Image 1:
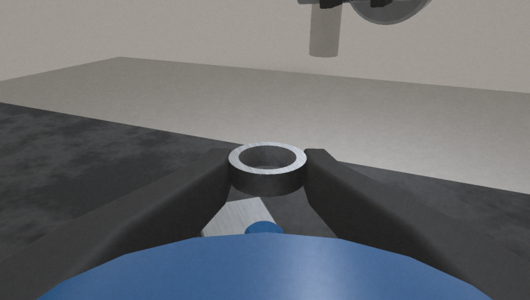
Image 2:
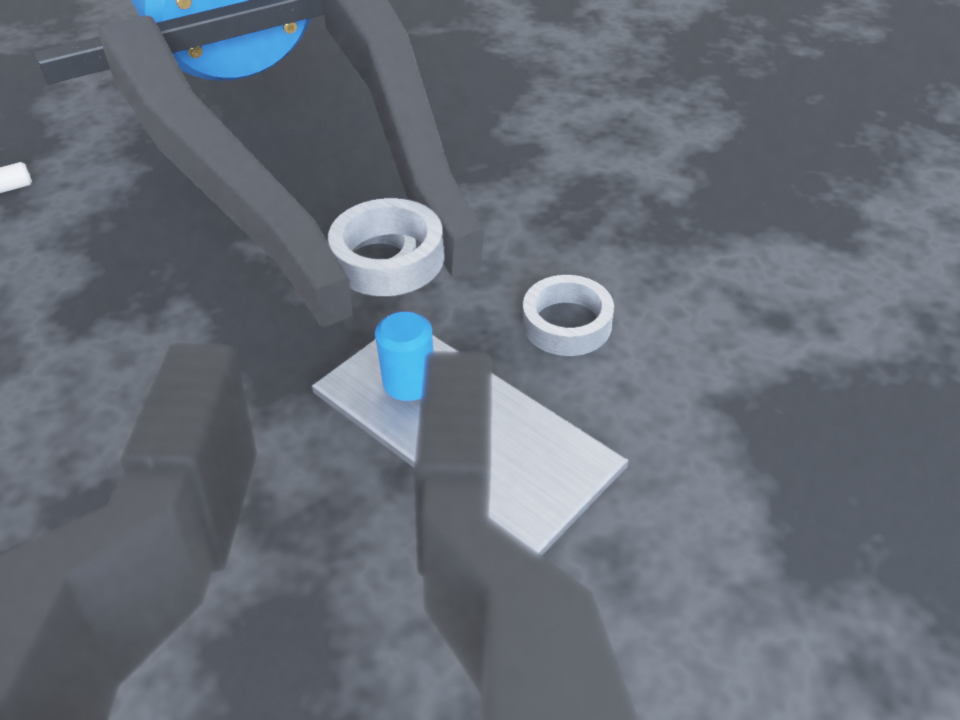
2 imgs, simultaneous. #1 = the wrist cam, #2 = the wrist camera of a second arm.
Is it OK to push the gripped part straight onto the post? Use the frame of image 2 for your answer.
Yes. It's lined up and straight, so guide it straight on.
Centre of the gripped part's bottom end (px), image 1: (267, 178)
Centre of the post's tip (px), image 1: (263, 229)
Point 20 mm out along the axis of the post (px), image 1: (264, 189)
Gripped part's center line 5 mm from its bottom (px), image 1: (267, 166)
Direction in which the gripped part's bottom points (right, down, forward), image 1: [0.00, 0.92, 0.40]
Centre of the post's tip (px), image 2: (402, 326)
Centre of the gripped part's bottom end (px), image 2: (388, 259)
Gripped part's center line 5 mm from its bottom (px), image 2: (387, 245)
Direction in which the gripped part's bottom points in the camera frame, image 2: [0.02, 0.69, 0.73]
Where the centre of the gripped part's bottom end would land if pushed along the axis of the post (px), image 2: (397, 326)
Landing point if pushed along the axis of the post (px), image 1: (267, 230)
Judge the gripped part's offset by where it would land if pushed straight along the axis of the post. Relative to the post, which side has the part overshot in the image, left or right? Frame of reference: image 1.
Right
